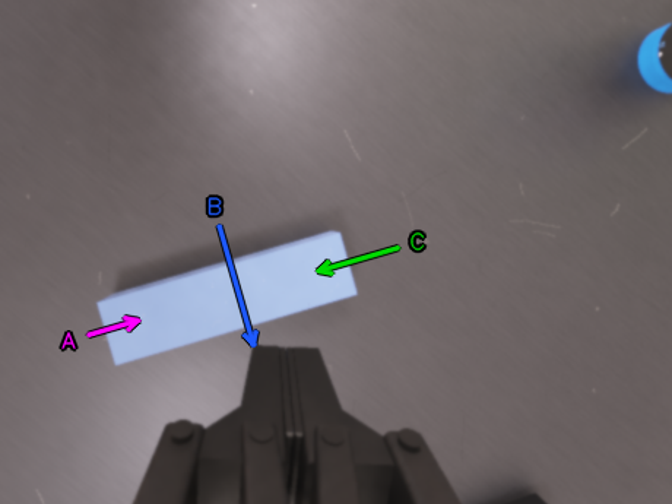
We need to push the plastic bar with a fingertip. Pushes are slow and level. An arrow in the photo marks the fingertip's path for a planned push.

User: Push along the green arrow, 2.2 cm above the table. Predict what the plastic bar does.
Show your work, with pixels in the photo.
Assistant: The push goes from [397, 247] to [318, 271].
In the photo, it goes mostly left.
The center of mass is at [230, 294].
The push's line passes through the center of mass.
Pushing left, through the center of mass, slides it with almost no turn.
Answer: It slides along with almost no turn.
